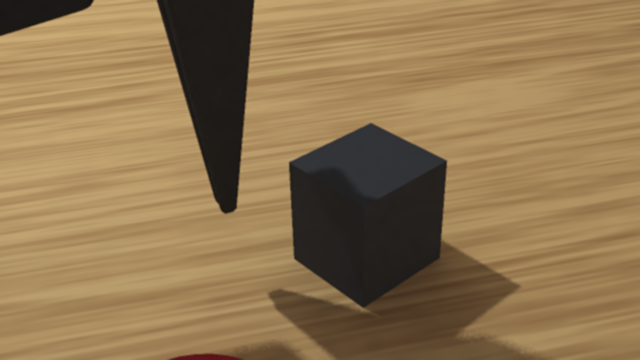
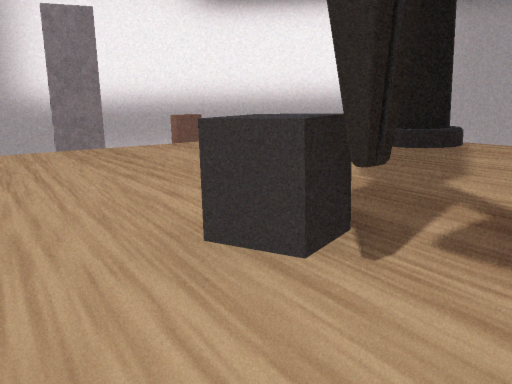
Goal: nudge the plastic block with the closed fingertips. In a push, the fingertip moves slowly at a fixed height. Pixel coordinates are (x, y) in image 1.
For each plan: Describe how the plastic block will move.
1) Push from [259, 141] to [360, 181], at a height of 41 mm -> It slides along with almost no turn.
